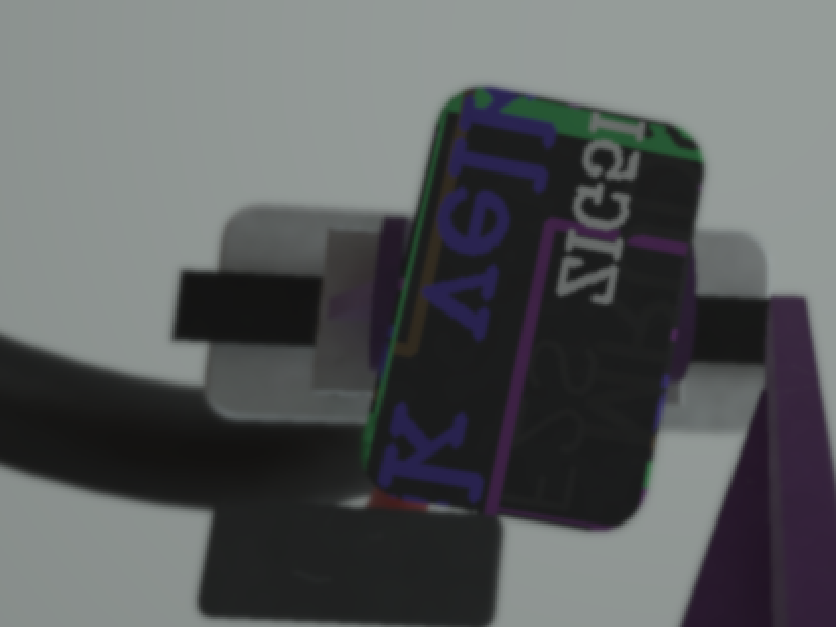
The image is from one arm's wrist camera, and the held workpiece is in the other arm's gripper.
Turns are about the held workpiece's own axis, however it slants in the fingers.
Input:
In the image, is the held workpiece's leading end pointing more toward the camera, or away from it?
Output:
Toward
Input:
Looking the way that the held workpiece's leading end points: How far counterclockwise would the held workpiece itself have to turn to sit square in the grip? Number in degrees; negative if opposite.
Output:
-8
